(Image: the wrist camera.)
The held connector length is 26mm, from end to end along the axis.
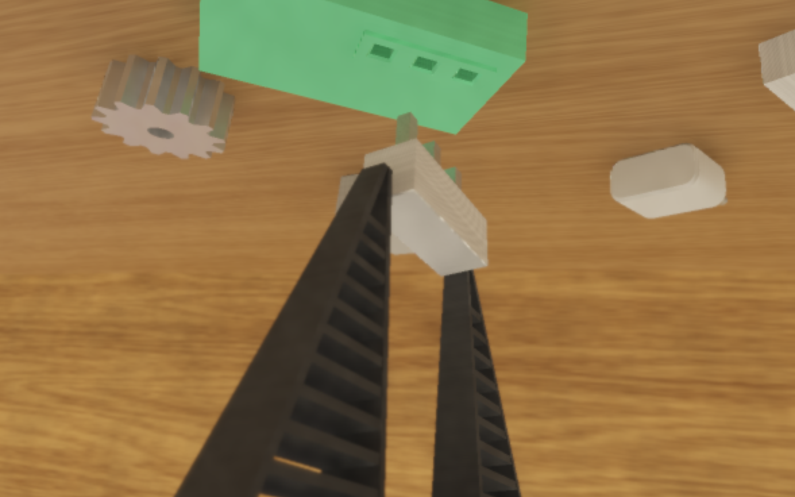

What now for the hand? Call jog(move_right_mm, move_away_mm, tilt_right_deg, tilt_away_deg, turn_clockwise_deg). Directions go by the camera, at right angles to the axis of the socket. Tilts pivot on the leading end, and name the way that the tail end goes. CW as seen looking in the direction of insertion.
jog(-3.9, 1.4, -3, 13, -42)

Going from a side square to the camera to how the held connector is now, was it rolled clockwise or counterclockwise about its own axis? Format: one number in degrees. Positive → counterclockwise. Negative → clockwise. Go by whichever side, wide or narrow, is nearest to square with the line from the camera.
+29

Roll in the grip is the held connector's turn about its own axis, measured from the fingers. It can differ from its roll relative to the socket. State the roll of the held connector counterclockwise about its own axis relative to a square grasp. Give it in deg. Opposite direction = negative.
+1
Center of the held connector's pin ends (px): (431, 146)
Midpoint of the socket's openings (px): (425, 65)
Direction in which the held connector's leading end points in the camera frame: [0.00, -0.82, 0.57]
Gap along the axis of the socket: 24.2 mm
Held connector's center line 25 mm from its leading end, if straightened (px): (421, 242)
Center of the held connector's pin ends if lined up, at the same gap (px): (415, 147)
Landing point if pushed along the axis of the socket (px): (439, 64)
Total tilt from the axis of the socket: 14 degrees
